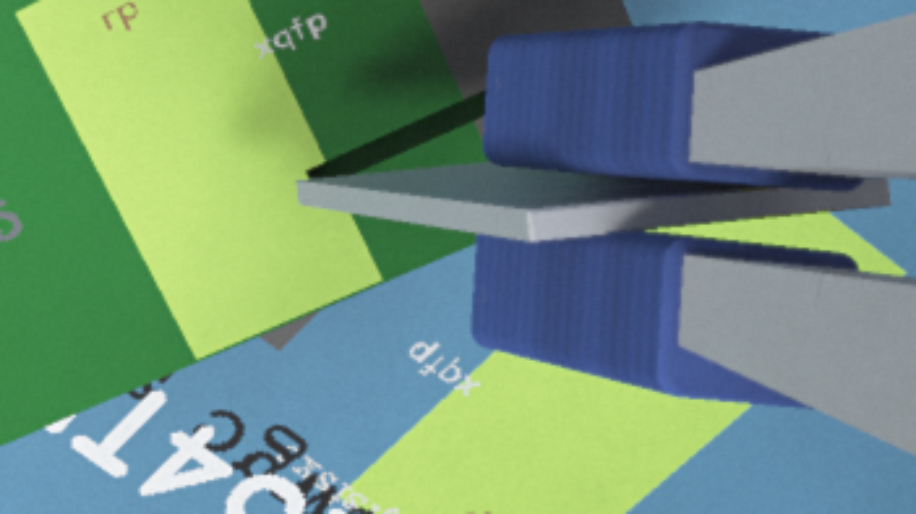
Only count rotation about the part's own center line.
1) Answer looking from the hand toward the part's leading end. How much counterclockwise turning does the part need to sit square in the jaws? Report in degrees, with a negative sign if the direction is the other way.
-11

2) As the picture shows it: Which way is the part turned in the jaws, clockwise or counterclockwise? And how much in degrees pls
Counterclockwise, 11°

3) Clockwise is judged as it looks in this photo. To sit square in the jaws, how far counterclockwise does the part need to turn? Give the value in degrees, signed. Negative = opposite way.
-11
